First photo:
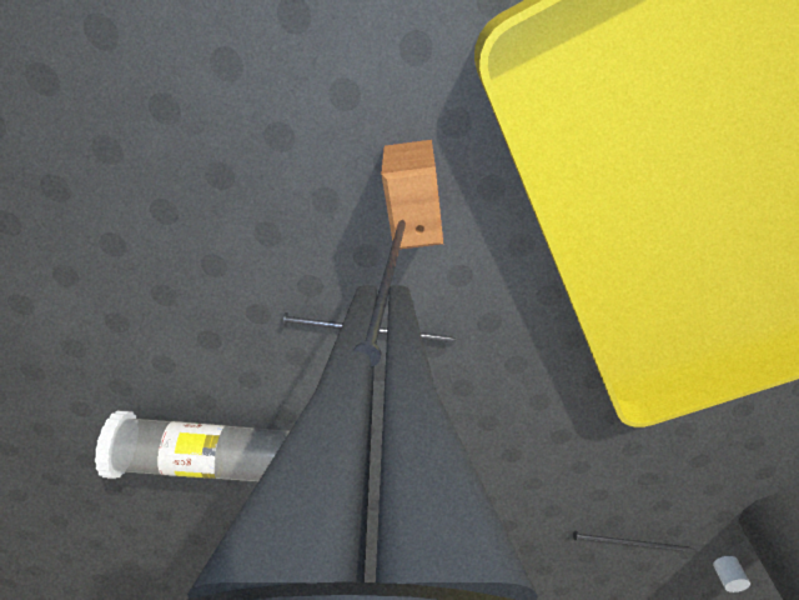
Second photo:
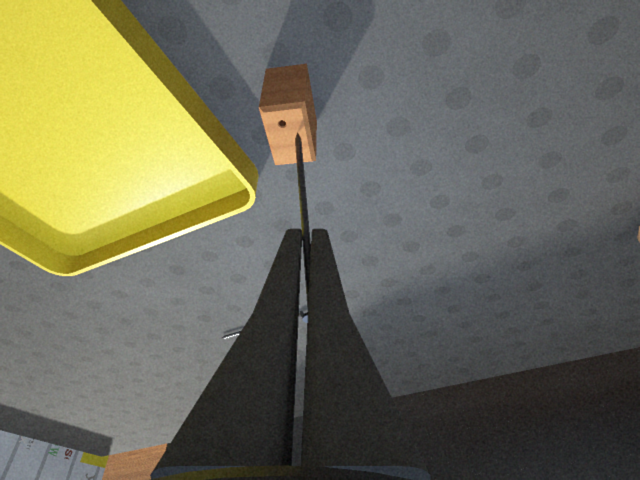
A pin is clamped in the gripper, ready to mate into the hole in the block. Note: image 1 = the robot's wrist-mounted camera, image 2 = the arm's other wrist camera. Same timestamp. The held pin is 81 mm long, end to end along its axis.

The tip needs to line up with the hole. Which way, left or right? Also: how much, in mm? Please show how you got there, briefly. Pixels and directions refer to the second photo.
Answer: Tip at [297, 132], hole at [282, 123]
Gap along the axis ≈ 0.2 mm
Pushed straight in, it lands at [297, 132]
Its miss has a component of 16.1 px right
Scale that way ≈ 2.55 px/mm
Offset = 16.1 / 2.55 = 6.3 mm
So: Left, 6.3 mm
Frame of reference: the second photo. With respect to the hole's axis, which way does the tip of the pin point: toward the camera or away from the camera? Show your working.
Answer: Tip at [297, 132]
50 mm back along its center line: [305, 233]
If it were straight, that would be at [291, 225]
The difference has a component of 6.7 px away from the camera
At about 2.04 px/mm, that's 6.7 / 2.04 = 3.3 mm
Its tail end leans asin(3.3 / 50) = 4° that way, so its tip points toward the camera
So: Toward
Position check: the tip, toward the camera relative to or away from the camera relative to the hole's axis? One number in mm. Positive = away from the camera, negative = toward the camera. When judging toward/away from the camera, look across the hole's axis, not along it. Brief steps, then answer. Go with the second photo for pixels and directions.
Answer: The second photo: tip at [297, 132], hole at [282, 123]
The first photo: tip at [403, 219], hole at [419, 229]
Let g be the gap along the axis, d the offset away from the second photo's camera, and s the offset to the right in the second photo
s ≈ 6.3 mm
In the second photo it looks 2.5 mm out along the axis: 0.57 g + 0.82 d - 0.03 s = 2.5
In the first photo it looks -3.8 mm out along the axis: 0.44 g - 0.88 d - 0.18 s = -3.8
Solving: g = 0.2 mm, d = 3.1 mm
So: 3.1
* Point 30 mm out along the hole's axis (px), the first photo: [422, 274]
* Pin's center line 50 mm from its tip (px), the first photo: [384, 287]
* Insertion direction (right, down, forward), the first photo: [0.00, -0.54, 0.84]
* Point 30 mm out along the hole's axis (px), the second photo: [276, 174]
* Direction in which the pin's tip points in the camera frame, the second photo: [-0.09, -0.80, 0.59]
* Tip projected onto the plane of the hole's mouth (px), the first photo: [403, 219]
